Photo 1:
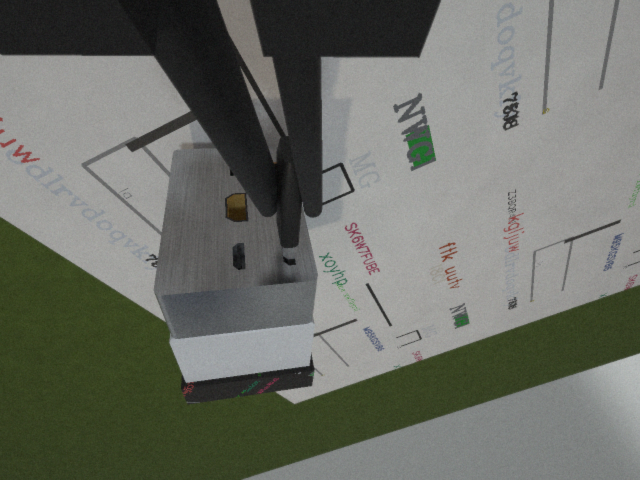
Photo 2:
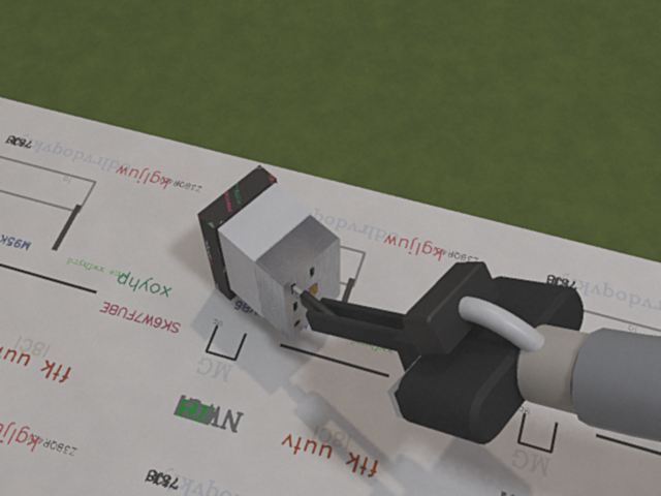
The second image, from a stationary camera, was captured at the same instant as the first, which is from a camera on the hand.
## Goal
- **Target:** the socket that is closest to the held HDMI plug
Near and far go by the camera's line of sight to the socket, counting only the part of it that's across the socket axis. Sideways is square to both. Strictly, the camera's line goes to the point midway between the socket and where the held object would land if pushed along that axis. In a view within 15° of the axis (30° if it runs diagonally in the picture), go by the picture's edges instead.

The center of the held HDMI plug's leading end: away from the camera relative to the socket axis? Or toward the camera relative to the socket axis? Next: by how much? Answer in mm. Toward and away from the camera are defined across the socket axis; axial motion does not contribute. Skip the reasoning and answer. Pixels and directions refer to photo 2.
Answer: away, 2.4 mm

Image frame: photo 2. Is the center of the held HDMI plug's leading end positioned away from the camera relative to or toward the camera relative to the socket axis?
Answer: away

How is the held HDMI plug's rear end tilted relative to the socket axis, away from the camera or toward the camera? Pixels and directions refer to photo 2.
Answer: toward

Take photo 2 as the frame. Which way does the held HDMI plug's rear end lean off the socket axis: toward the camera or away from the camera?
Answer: toward

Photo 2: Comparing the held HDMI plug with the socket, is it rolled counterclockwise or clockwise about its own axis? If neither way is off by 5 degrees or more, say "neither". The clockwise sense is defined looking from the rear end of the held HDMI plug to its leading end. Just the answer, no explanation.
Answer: neither

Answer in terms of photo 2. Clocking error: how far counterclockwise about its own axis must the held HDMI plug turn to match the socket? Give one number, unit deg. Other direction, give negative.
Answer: -1

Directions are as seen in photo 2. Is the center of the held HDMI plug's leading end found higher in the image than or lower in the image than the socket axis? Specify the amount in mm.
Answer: lower, 0.6 mm
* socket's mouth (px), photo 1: (288, 252)
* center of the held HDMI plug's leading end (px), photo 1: (286, 245)
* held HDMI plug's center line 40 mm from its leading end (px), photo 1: (289, 171)
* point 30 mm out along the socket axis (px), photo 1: (289, 195)
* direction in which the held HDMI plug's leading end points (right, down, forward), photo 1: [-0.09, 0.63, 0.77]
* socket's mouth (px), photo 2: (293, 288)
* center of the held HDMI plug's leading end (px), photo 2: (295, 290)
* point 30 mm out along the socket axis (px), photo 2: (321, 312)
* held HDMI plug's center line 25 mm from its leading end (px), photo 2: (318, 309)
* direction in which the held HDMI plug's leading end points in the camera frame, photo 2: [-0.71, -0.55, 0.44]
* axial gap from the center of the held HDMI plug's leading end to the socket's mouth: 1.1 mm
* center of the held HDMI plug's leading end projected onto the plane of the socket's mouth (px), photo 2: (294, 289)
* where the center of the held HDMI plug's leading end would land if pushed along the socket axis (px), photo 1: (286, 247)

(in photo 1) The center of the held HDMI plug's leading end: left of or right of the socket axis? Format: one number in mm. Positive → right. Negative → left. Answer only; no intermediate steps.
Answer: -0.6

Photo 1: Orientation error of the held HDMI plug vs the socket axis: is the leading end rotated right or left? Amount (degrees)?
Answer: 0 degrees
